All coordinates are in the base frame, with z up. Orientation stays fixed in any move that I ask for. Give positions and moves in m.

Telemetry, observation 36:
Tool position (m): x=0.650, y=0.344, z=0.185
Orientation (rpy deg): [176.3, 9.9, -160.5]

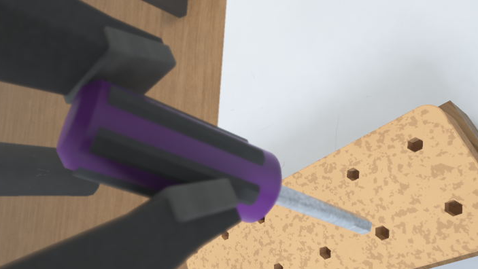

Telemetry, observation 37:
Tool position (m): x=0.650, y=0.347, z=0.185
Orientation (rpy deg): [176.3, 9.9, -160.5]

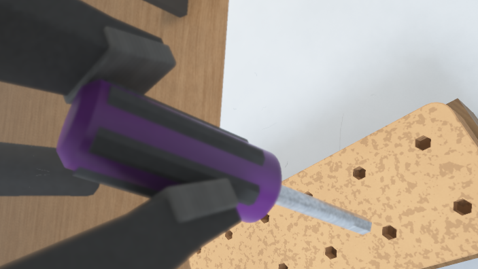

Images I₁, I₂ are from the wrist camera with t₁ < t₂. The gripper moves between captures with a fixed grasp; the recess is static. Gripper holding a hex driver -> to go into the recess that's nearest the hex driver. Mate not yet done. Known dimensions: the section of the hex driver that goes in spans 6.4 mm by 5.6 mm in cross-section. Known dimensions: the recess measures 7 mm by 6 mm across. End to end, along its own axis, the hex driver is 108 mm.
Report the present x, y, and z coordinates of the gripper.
x=0.650, y=0.347, z=0.185

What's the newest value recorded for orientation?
[176.3, 9.9, -160.5]
